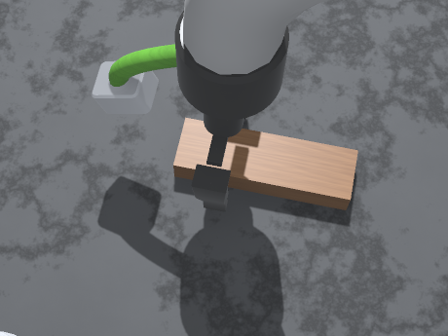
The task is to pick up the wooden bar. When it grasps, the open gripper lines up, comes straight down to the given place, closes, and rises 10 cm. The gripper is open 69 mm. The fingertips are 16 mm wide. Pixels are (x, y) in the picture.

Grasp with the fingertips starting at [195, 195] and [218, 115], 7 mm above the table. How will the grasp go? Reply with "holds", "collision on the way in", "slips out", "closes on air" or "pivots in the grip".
holds
